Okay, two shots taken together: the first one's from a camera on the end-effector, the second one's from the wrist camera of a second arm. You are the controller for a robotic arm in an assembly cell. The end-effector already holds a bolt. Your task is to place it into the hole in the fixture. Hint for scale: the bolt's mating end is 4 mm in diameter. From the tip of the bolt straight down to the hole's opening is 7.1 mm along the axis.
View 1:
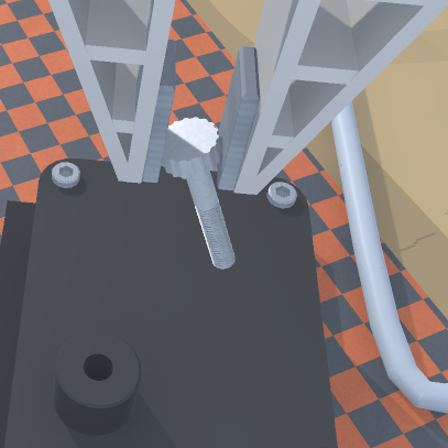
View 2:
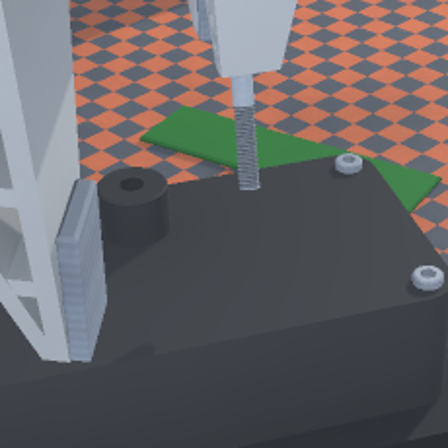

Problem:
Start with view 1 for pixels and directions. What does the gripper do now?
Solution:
Swing the bolt's top 21° right, pivoting on its tip. Shift the bolt 16 mm left and 22 mm towards the camera. Then slide it straight in.

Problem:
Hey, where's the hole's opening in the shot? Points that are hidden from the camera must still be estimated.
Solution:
[98, 367]

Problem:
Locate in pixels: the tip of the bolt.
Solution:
[224, 260]

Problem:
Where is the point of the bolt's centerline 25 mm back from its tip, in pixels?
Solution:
[193, 159]

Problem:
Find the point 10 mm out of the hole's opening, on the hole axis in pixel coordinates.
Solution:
[103, 335]

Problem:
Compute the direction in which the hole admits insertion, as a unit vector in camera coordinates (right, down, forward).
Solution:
[-0.04, 0.67, 0.74]

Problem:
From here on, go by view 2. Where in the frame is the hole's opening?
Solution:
[131, 184]

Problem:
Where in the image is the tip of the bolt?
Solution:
[249, 188]

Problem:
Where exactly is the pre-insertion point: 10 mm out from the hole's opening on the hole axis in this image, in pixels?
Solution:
[126, 139]

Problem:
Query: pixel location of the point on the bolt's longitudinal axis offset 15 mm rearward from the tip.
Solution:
[243, 106]

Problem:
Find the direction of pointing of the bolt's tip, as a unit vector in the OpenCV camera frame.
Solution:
[0.06, 0.94, 0.32]

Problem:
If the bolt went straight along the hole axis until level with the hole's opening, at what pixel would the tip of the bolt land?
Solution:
[250, 220]

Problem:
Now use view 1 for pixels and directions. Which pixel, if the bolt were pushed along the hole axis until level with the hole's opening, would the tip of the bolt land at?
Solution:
[217, 283]
